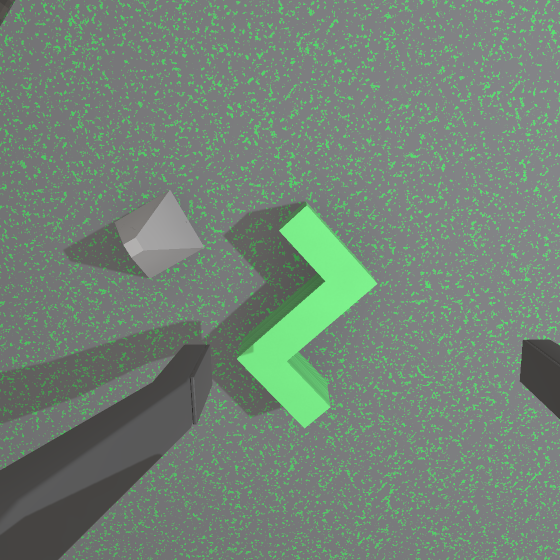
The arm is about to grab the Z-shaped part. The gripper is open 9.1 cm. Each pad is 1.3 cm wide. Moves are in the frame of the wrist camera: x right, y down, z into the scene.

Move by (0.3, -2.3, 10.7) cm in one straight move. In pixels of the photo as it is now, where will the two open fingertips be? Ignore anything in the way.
(246, 284) and (427, 281)

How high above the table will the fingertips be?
2.1 cm

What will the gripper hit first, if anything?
Nothing
